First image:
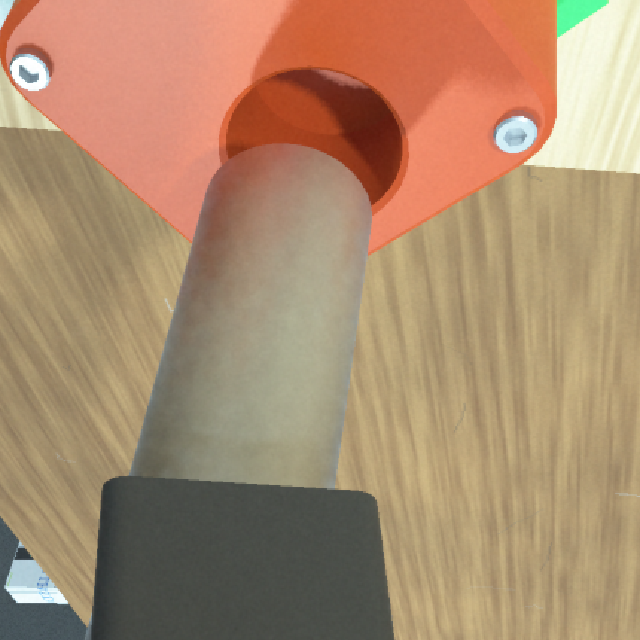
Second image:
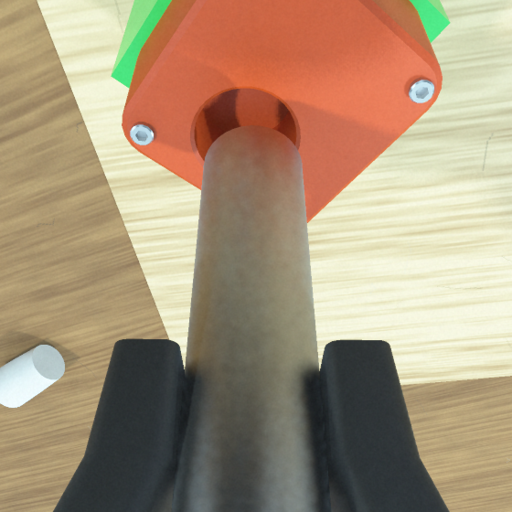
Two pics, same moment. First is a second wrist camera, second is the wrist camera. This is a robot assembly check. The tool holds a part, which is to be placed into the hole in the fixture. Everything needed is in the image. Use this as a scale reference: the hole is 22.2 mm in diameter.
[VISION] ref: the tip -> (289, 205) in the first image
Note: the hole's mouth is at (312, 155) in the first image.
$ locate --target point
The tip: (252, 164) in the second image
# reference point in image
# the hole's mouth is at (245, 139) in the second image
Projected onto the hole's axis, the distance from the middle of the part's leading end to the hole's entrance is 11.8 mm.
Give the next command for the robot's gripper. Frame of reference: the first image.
Move the part 2 mm to the right and 2 mm away from the viewer. Then push it straight in.
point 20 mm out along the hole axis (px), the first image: (290, 267)
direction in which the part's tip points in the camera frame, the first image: [0.18, -0.84, 0.52]
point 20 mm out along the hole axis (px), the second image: (244, 195)
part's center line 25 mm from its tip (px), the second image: (252, 246)
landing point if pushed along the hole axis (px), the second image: (253, 132)
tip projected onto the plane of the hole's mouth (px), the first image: (302, 141)
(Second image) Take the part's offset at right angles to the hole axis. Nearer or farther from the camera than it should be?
nearer
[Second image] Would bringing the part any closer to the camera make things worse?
Yes
